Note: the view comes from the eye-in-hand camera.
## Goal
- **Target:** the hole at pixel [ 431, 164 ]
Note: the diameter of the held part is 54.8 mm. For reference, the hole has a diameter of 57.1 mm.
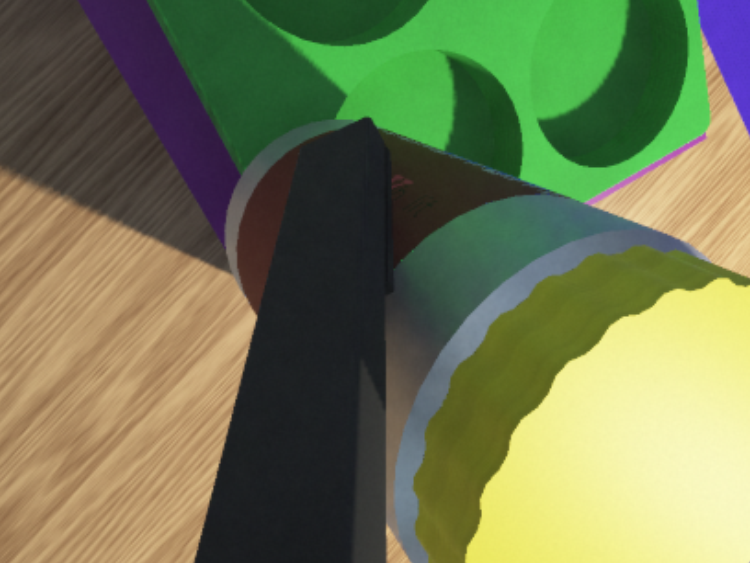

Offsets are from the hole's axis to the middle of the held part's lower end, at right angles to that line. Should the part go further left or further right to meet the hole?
right

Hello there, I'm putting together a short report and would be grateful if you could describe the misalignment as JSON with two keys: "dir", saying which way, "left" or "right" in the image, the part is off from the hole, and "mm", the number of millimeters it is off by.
{"dir": "left", "mm": 28}

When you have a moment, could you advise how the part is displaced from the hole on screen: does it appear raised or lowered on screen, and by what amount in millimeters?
Lowered, 13 mm

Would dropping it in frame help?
No

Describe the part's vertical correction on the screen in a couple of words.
Move it up
